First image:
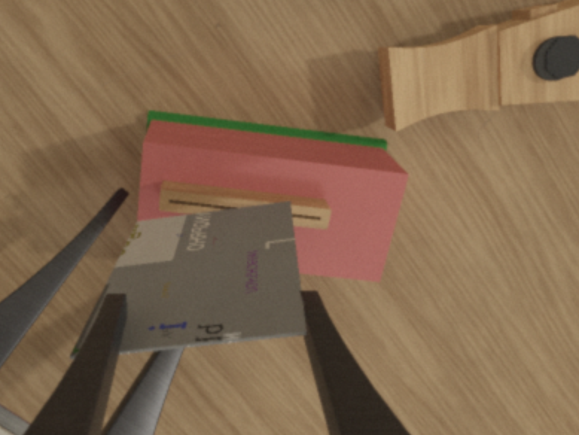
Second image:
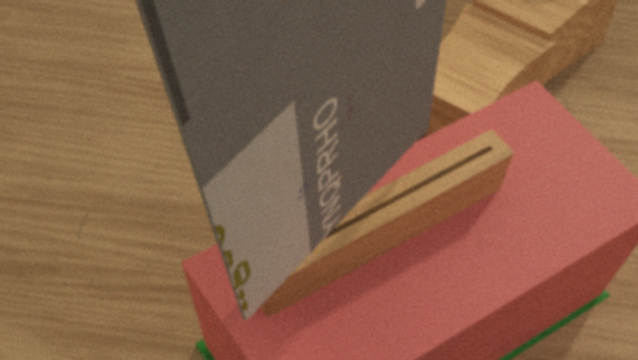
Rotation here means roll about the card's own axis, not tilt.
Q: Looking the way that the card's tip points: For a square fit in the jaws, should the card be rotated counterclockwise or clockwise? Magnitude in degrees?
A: clockwise, 9°
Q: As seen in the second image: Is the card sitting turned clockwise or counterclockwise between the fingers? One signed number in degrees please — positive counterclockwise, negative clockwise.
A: 9
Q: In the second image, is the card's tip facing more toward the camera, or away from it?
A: away
